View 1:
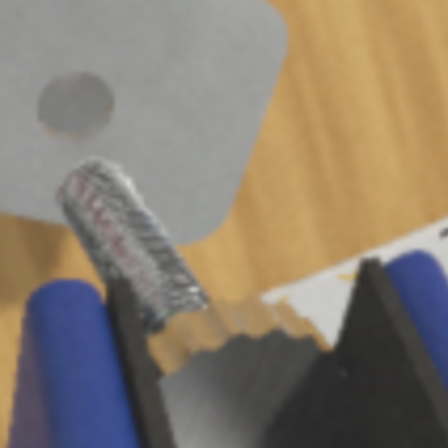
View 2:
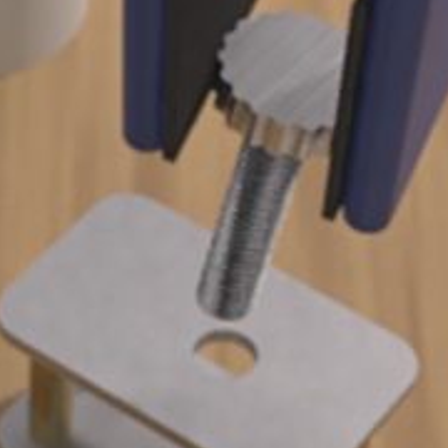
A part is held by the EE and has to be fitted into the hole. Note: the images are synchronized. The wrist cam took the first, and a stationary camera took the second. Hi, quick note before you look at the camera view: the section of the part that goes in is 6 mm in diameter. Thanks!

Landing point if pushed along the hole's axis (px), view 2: (216, 371)
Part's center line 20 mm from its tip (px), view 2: (267, 167)

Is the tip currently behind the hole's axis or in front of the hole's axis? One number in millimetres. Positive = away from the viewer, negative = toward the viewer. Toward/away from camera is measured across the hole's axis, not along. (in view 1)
2.4
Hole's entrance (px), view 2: (225, 354)
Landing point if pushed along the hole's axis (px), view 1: (74, 133)
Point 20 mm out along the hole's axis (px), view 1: (109, 210)
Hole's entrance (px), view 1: (75, 107)

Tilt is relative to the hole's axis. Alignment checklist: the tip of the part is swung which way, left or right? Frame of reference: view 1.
left

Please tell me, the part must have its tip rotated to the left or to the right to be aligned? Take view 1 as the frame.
To the right.

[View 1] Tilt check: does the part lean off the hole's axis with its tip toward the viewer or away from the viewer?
Toward

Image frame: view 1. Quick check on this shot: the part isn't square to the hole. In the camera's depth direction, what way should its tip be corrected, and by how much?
Away from the camera, 2.8°
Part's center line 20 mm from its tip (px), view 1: (170, 316)
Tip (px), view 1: (91, 189)
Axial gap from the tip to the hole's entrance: 11.2 mm
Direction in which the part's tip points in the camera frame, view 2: [-0.20, 0.60, 0.78]
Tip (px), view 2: (224, 299)

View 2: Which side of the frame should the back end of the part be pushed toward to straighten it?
Left

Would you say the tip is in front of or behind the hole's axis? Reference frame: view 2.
In front

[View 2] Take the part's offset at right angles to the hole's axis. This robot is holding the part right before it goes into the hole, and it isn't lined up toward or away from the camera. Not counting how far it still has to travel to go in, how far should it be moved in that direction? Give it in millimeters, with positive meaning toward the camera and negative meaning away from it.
-2.5 mm
